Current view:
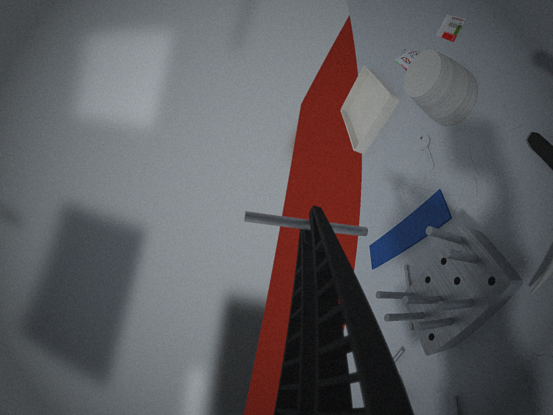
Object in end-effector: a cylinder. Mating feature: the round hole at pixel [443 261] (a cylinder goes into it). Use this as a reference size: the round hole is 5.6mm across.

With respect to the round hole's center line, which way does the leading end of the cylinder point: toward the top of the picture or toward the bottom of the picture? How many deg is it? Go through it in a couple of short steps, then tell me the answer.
Leading end at (365, 231)
50 mm back along its center line: (280, 221)
If it were straight, that would be at (282, 212)
The difference has a component of 9.2 px toward the bottom of the picture
At about 1.98 px/mm, that's 9.2 / 1.98 = 4.6 mm
Its tail end leans asin(4.6 / 50) = 5° that way, so its leading end points toward the top of the picture
=> Up, 5°
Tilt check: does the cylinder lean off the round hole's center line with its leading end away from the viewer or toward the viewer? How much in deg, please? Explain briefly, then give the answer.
If it were straight, the cylinder would be seen about 56° from end-on
It's seen about 59° from end-on
Its tail end leans 59 - 56 = 3° away from the viewer, so its leading end points toward the viewer
=> Toward, 3°
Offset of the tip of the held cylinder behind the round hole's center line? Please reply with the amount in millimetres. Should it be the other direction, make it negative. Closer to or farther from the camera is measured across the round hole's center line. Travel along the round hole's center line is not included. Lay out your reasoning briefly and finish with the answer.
Leading end at (365, 231), round hole at (443, 261)
Gap along the axis ≈ 71.5 mm
Pushed straight in, it lands at (437, 248)
Its miss has a component of 8.6 px away from the viewer
Scale that way ≈ 1.01 px/mm
Offset = 8.6 / 1.01 = 8.5 mm
=> 8.5
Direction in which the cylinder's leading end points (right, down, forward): [0.98, 0.14, 0.11]
